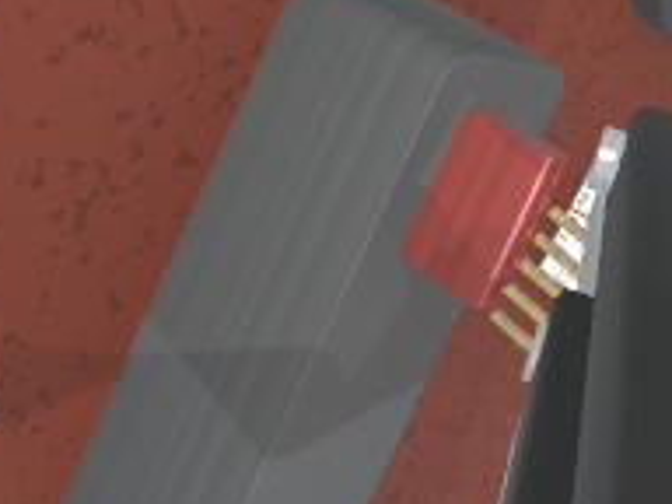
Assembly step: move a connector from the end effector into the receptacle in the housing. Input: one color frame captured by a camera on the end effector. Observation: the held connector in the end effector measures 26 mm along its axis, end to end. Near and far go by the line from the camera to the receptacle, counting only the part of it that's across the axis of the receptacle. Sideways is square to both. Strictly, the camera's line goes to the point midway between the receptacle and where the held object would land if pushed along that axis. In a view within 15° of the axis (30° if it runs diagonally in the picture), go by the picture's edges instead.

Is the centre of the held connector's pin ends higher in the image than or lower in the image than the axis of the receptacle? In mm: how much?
Lower, 3 mm

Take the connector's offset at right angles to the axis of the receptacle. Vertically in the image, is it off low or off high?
Low

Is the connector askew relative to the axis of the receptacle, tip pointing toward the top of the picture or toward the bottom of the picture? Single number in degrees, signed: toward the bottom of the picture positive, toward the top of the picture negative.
-7

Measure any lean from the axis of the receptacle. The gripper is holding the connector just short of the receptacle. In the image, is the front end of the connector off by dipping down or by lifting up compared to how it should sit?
up

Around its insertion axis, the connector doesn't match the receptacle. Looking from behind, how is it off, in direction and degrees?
Counter-clockwise by 7°

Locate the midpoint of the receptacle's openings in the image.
[525, 233]

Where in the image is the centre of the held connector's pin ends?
[523, 262]

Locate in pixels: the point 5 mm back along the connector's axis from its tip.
[556, 291]

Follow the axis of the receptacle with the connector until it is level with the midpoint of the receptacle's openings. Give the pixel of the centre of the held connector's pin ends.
[508, 253]
